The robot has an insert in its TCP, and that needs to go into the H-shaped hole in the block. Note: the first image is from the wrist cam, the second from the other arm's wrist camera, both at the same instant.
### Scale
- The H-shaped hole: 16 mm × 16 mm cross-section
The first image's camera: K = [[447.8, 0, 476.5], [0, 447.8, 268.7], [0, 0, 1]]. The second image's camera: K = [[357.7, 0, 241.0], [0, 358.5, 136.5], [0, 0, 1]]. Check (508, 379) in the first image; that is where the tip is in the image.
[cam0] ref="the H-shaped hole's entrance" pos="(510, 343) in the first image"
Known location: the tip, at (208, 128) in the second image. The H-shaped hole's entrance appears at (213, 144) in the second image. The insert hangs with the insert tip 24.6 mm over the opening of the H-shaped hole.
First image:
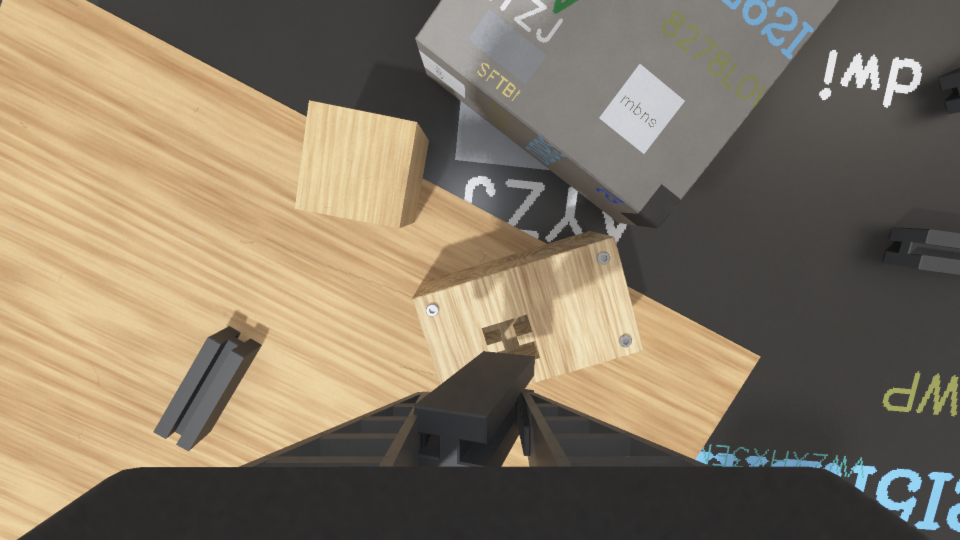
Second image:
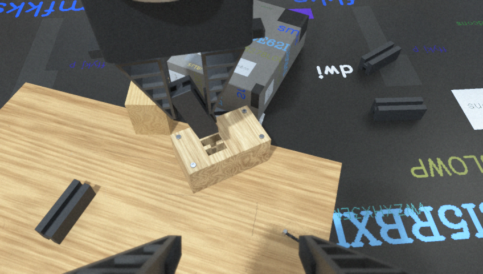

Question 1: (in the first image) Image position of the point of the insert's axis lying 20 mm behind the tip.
(487, 403)
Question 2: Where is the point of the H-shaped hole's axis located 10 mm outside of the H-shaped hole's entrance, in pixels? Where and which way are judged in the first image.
(513, 353)
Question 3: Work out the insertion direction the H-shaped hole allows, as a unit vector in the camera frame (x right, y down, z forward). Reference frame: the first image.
[-0.02, -0.15, 0.99]
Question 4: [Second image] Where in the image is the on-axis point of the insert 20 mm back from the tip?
(196, 111)
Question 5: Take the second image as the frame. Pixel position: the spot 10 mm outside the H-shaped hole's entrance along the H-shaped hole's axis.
(212, 136)
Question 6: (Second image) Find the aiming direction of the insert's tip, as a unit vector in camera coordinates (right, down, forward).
[0.34, 0.57, 0.75]
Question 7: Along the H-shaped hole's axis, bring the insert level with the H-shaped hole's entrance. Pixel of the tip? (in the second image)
(210, 147)
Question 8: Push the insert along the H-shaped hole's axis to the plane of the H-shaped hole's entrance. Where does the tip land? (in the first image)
(502, 350)
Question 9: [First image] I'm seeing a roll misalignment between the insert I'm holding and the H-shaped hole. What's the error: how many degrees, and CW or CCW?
17° CW
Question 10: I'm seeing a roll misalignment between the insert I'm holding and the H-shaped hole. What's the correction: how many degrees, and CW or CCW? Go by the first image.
17° CCW
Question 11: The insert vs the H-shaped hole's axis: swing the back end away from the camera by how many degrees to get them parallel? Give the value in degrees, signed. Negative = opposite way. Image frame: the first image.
10
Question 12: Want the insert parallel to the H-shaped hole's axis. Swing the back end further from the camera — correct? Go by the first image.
yes
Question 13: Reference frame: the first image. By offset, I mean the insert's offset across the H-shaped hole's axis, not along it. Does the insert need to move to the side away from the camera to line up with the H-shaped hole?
No
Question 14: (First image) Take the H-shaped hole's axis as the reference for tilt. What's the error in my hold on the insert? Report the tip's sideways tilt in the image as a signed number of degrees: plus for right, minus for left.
18°
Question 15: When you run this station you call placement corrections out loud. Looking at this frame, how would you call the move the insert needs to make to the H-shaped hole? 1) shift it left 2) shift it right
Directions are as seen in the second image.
2
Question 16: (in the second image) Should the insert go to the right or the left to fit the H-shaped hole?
It should go to the right.
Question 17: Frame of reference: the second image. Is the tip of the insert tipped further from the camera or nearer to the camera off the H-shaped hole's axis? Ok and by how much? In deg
3° nearer
